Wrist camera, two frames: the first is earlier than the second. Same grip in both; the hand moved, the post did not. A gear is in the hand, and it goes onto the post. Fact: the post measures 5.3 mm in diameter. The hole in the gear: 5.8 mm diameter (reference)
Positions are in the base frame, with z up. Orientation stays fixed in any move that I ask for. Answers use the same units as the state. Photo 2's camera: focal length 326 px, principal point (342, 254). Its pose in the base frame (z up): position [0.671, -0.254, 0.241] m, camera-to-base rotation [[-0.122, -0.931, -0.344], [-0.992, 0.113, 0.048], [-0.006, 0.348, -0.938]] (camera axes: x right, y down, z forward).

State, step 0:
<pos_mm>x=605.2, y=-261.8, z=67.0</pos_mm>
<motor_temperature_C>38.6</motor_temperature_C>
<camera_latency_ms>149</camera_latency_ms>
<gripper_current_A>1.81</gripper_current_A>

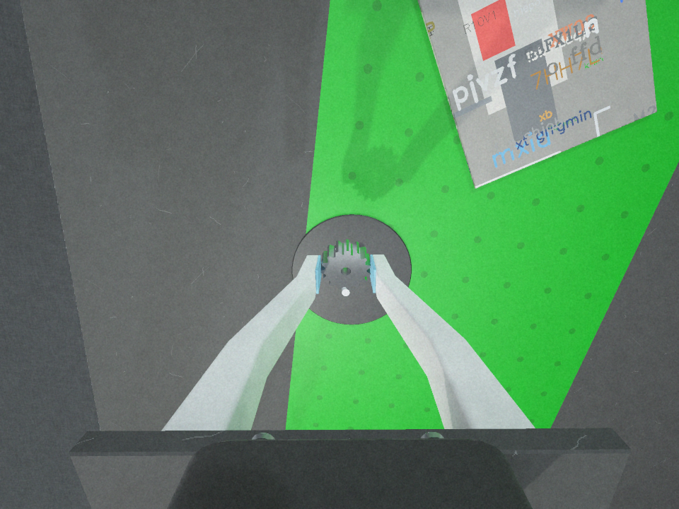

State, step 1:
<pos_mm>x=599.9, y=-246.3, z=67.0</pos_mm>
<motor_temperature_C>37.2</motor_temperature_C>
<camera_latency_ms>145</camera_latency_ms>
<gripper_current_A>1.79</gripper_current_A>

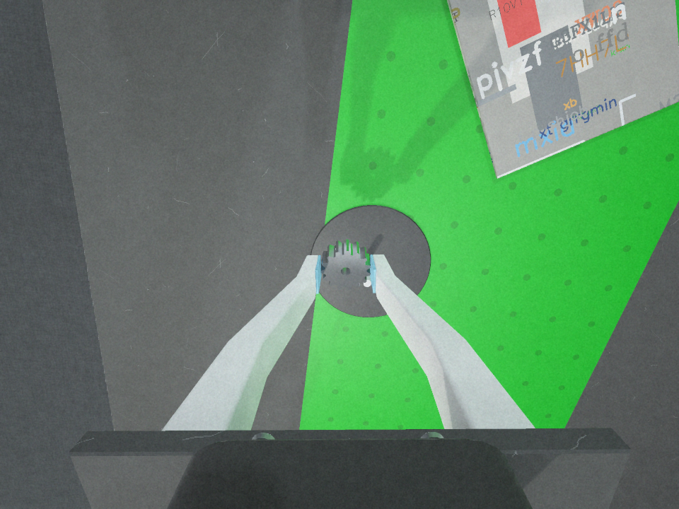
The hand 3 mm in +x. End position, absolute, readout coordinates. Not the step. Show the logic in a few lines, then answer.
Now at x=599.9, y=-246.3, z=67.0
Move by x=3.0, y=0.0, z=0.0
x: 599.9 + 3.0 = 602.9
y: -246.3 + 0.0 = -246.3
z: 67.0 + 0.0 = 67.0
=> x=602.9, y=-246.3, z=67.0
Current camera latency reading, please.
145 ms
